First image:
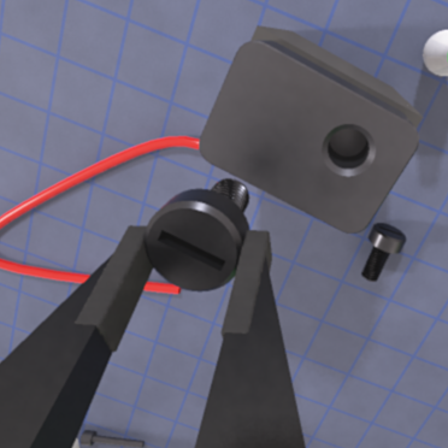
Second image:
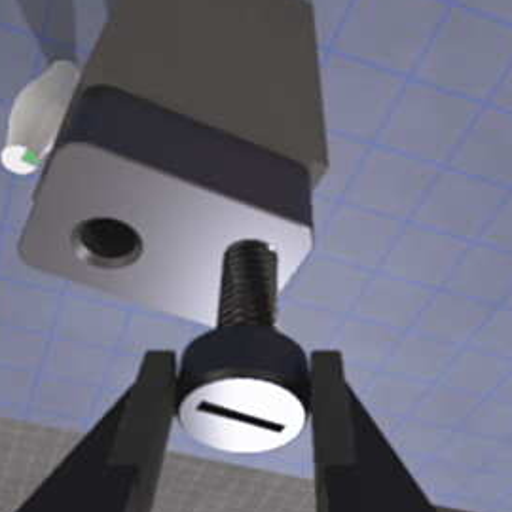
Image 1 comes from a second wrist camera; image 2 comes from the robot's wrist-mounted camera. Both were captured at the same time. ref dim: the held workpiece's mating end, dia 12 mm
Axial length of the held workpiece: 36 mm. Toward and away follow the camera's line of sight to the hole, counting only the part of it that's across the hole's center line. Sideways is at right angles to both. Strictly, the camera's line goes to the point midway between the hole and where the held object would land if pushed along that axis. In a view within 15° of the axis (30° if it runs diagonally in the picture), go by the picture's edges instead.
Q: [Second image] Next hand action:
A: Shift the held workpiece 31.8 mm to the left and 18.4 mm away from the viewer. Then guide it straight in.
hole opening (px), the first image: (348, 150)
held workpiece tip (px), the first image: (230, 196)
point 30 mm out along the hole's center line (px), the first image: (349, 179)
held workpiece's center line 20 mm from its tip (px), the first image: (211, 222)
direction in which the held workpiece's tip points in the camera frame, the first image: [0.08, -0.35, 0.93]
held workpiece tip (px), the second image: (250, 257)
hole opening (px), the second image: (106, 243)
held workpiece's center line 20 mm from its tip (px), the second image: (246, 337)
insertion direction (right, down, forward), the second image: [-0.01, -0.55, 0.83]
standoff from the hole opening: 15.5 mm
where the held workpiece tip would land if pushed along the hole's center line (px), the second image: (253, 207)
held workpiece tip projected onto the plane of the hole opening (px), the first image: (242, 180)

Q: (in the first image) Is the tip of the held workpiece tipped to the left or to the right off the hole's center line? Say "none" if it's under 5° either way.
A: none
